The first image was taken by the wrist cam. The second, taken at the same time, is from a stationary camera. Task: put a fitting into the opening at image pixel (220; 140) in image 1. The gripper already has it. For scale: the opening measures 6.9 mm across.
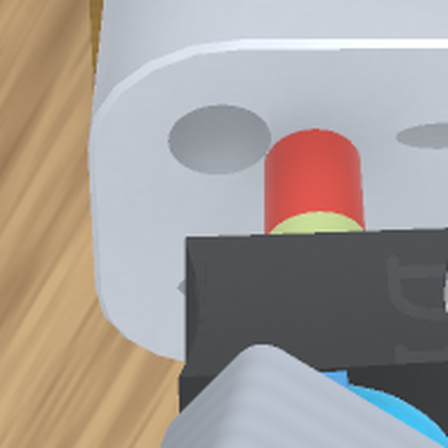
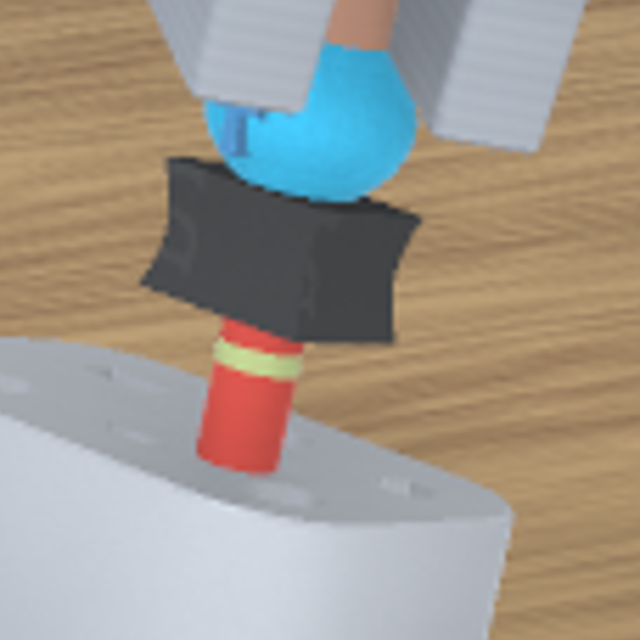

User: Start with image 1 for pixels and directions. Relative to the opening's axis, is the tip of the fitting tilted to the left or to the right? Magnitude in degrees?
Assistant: 0.1 deg right
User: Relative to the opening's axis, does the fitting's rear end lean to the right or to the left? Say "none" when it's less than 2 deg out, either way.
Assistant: none
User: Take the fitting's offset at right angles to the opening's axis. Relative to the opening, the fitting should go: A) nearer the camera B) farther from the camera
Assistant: A
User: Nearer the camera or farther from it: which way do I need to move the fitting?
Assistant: Nearer the camera.
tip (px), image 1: [312, 160]
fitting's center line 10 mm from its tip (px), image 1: [316, 271]
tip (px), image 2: [236, 462]
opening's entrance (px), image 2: [280, 494]
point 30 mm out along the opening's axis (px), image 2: [359, 112]
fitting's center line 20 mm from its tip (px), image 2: [288, 213]
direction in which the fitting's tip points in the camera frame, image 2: [-0.22, 0.94, 0.27]
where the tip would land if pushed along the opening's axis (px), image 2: [234, 469]
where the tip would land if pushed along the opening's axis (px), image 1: [312, 154]
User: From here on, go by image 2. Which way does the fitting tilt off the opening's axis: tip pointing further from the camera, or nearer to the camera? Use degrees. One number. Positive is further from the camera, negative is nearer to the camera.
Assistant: -0.5
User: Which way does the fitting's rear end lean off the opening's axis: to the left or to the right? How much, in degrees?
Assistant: 0.5 deg right
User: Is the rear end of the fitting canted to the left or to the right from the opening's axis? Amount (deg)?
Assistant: 0.5 deg right
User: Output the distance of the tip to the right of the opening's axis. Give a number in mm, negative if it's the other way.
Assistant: -3.9
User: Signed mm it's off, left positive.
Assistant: 3.9 mm
